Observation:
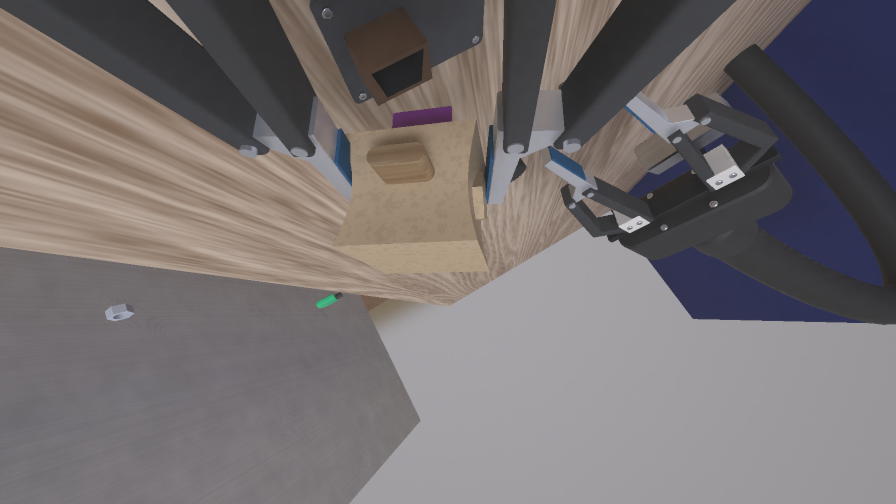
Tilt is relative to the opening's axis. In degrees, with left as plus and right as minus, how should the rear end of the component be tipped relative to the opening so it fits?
-29°
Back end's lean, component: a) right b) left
b
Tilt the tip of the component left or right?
Left
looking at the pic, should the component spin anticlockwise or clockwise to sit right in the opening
clockwise
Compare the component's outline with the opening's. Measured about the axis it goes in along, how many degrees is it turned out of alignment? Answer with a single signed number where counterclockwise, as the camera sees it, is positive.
+8 degrees
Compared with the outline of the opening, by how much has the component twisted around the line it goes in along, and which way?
Anticlockwise, 8°.
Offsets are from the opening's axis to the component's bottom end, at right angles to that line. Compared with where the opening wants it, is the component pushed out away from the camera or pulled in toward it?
Pulled in
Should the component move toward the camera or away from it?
away
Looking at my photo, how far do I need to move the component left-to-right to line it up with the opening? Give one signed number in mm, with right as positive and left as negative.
+1.2 mm
